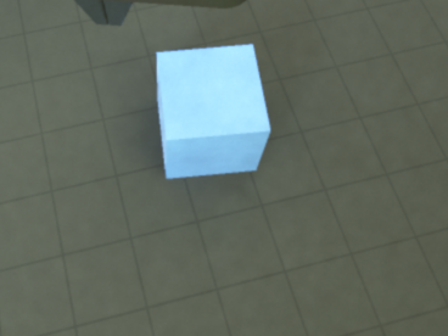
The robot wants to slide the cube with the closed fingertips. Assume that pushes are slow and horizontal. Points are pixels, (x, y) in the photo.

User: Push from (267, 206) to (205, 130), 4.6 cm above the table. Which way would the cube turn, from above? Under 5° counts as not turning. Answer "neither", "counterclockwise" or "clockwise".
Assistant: clockwise

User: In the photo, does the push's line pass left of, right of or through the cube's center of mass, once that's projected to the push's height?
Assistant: Left of it

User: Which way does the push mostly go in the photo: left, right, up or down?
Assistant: up
